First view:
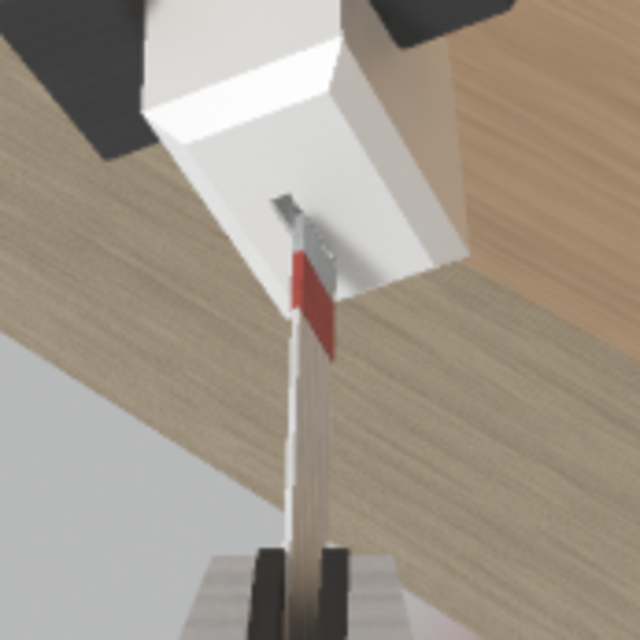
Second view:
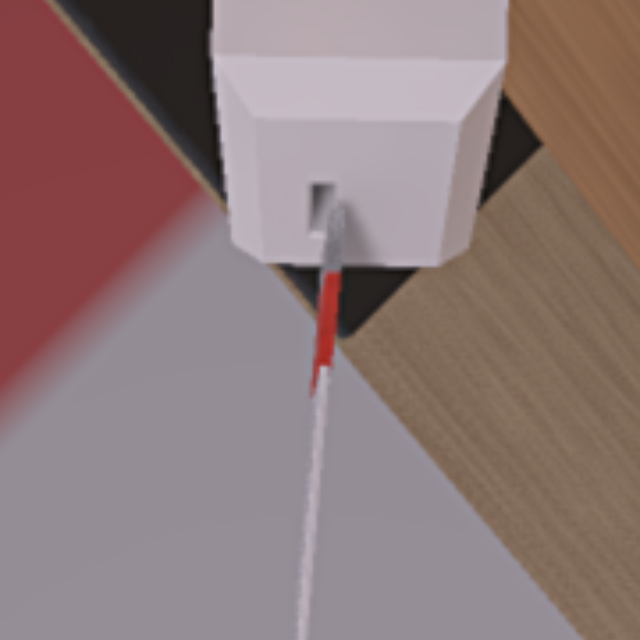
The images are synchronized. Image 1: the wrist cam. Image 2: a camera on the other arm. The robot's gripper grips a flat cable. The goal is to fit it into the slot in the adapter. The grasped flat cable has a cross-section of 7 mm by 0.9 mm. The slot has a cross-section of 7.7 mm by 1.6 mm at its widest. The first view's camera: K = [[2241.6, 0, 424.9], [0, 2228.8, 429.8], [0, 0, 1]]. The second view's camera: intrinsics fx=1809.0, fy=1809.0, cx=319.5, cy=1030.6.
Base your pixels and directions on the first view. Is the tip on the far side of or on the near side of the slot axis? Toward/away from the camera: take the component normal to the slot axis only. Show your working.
The first view: tip at [315, 242], slot at [301, 230]
The second view: tip at [333, 230], slot at [323, 211]
Let g be the gap along the axis, d the offset away from the first view's camera, and s the offset to the right in the first view
s ≈ 1.1 mm
In the first view it looks 1.0 mm out along the axis: 0.68 g + 0.73 d = 1.0
In the second view it looks 1.1 mm out along the axis: 0.92 g + 0.37 d + 0.16 s = 1.1
Solving: g = 0.7 mm, d = 0.7 mm
Final answer: far side
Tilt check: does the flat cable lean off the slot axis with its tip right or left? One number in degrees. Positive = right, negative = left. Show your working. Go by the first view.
Tip at [315, 242]
30 mm back along its center line: [306, 546]
If it were straight, that would be at [325, 531]
The difference has a component of 19.7 px left
At about 13.97 px/mm, that's 19.7 / 13.97 = 1.4 mm
Its rear end leans asin(1.4 / 30) = 3° that way, so its tip points right
Final answer: +3
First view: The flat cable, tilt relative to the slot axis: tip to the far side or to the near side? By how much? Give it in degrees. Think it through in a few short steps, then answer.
If it were straight, the flat cable would be seen about 43° from end-on
It's seen about 47° from end-on
Its rear end leans 47 - 43 = 4° to the far side, so its tip points to the near side
Final answer: near side, 4 degrees
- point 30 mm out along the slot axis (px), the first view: [310, 517]
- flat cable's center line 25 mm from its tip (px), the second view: [302, 609]
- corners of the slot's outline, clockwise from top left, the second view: [311, 184], [336, 185], [334, 236], [311, 236]
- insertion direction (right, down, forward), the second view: [0.02, -1.00, -0.01]
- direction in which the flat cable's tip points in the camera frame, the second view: [0.08, -1.00, -0.04]
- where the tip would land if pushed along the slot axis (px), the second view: [334, 218]
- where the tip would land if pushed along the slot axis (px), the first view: [314, 236]
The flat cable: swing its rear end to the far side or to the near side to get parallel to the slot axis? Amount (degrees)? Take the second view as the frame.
near side, 2 degrees
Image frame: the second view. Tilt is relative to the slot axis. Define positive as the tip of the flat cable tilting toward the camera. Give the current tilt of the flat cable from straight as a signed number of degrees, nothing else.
2
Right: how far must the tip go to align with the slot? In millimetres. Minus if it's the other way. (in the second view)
-0.7
